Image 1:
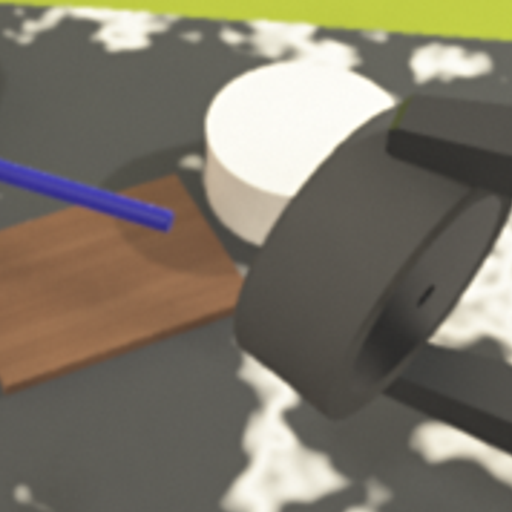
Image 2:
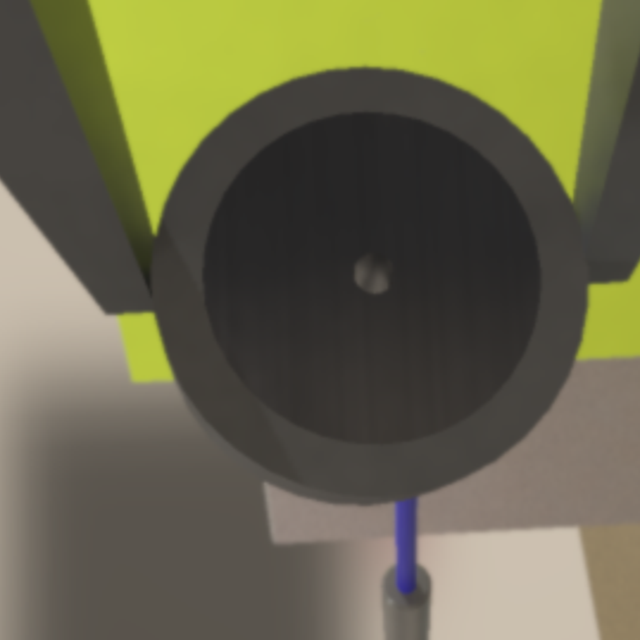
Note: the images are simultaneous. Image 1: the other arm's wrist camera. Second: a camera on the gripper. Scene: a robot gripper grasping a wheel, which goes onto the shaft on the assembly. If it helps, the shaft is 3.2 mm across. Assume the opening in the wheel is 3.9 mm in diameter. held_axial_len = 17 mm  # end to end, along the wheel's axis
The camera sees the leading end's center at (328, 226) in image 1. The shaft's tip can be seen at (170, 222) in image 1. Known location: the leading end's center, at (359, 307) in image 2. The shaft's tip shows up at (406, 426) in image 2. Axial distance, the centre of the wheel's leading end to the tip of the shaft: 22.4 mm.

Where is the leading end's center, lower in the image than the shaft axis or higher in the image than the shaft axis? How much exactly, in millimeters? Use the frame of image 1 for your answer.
higher, 6 mm
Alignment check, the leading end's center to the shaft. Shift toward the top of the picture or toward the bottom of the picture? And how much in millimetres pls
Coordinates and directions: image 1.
down, 6 mm
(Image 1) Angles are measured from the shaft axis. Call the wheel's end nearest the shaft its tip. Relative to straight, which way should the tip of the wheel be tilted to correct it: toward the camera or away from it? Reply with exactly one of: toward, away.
toward
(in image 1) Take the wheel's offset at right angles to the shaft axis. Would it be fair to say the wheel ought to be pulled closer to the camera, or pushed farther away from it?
pushed
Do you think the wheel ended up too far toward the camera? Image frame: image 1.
Yes
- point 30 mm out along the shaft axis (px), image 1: (370, 283)
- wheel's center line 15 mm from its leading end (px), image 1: (416, 289)
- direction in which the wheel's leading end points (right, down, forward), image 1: [-0.72, -0.55, 0.43]
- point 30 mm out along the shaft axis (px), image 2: (405, 296)
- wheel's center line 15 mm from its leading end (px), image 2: (372, 276)
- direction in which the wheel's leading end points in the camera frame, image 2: [-0.12, 0.24, 0.96]
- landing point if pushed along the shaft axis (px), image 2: (364, 401)
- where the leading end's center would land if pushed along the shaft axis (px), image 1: (179, 183)
